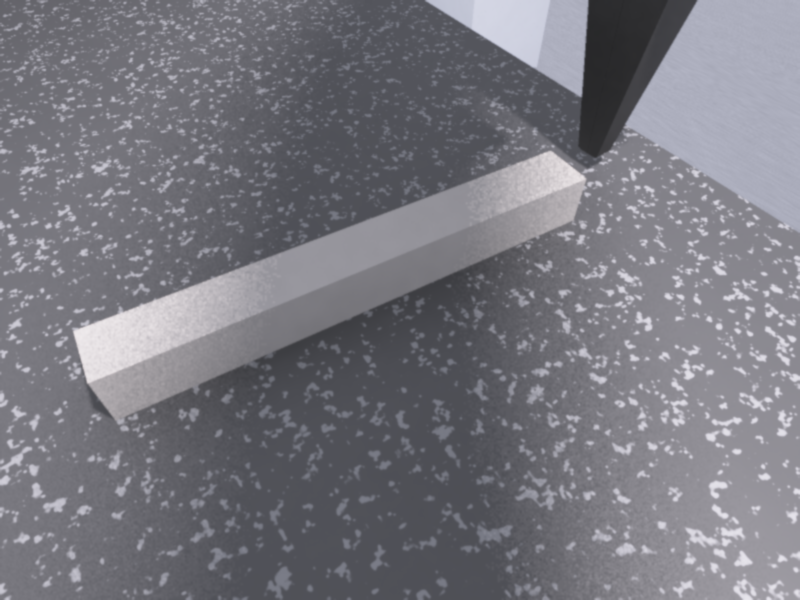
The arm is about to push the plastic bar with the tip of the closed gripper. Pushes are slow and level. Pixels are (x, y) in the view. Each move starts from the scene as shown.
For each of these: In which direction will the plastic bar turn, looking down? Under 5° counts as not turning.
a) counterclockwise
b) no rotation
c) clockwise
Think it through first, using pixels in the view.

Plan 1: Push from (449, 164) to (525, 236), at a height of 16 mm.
Center of mass: (363, 266)
Looking along the push, its line passes 76 mm left of the center of mass.
Pushing on the left turns it clockwise.
Answer: c

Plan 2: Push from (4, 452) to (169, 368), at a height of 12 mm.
Center of mass: (363, 266)
The line of the push goes through the center of mass.
That leaves almost no lever to turn it.
Answer: b

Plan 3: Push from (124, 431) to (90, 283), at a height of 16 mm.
Center of mass: (363, 266)
Looking along the push, its line passes 113 mm left of the center of mass.
Pushing on the left turns it clockwise.
Answer: c

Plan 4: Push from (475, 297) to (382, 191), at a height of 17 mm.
Center of mass: (363, 266)
Looking along the push, its line passes 32 mm right of the center of mass.
Pushing on the right turns it counterclockwise.
Answer: a

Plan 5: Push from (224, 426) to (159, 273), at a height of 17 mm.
Center of mass: (363, 266)
Looking along the push, its line passes 83 mm left of the center of mass.
Pushing on the left turns it clockwise.
Answer: c
